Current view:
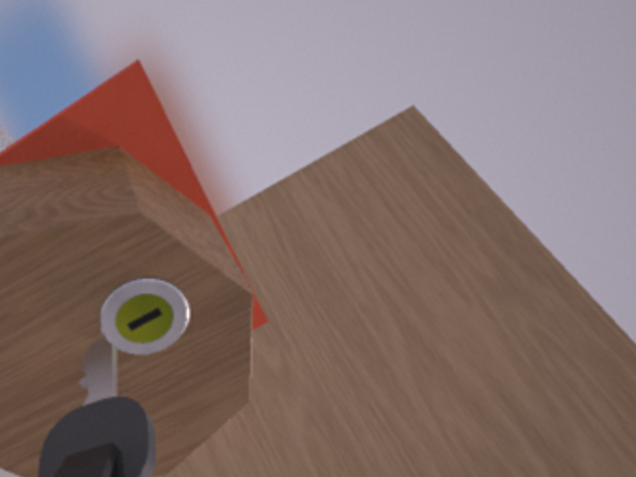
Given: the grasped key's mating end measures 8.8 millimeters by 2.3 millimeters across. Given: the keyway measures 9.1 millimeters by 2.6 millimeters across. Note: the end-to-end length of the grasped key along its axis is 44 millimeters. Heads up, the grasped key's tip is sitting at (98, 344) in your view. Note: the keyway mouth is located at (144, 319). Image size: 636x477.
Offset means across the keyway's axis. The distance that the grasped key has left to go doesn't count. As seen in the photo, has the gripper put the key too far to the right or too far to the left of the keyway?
It has put it too far to the left.
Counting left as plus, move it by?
-12.1 mm
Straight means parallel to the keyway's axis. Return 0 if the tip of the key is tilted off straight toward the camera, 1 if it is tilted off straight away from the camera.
0
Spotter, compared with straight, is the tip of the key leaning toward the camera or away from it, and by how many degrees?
Toward the camera, 9°
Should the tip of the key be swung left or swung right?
It should be swung left.
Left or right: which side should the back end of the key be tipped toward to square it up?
Right
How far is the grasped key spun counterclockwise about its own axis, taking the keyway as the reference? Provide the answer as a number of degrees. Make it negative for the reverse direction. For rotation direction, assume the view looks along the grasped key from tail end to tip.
-2
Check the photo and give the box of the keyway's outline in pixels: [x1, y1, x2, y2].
[126, 307, 163, 331]
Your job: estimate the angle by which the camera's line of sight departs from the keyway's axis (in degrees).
34 degrees
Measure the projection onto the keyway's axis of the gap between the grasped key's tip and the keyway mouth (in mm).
8.7 mm
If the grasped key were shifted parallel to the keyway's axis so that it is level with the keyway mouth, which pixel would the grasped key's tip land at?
(96, 323)
